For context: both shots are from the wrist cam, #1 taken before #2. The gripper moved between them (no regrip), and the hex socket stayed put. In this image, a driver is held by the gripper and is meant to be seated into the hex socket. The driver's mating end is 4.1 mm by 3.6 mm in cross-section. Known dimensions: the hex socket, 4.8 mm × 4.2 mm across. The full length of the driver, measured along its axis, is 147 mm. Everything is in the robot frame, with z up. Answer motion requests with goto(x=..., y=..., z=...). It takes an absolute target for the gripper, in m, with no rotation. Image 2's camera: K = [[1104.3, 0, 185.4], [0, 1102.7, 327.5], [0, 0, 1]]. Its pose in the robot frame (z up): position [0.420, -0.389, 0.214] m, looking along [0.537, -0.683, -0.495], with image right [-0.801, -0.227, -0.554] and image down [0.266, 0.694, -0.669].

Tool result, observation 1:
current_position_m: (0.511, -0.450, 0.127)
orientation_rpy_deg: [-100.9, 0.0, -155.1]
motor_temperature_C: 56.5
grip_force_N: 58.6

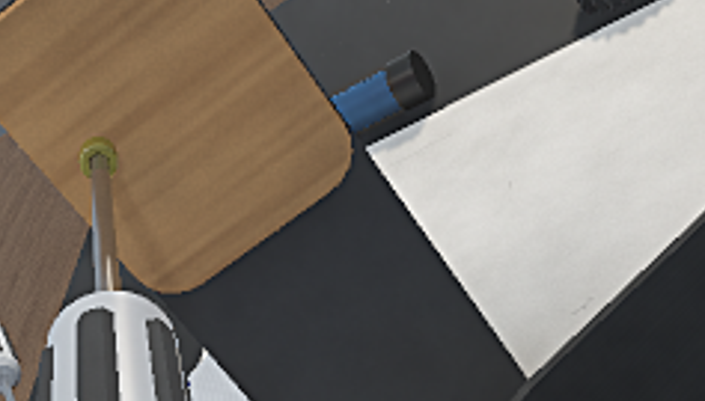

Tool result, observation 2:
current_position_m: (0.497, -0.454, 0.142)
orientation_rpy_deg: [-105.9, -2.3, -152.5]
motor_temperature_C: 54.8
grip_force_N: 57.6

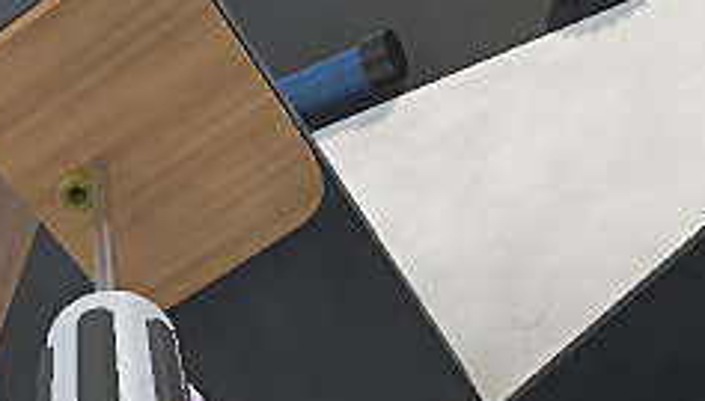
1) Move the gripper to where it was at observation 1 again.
goto(x=0.511, y=-0.450, z=0.127)
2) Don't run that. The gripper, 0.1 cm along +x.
goto(x=0.498, y=-0.454, z=0.142)
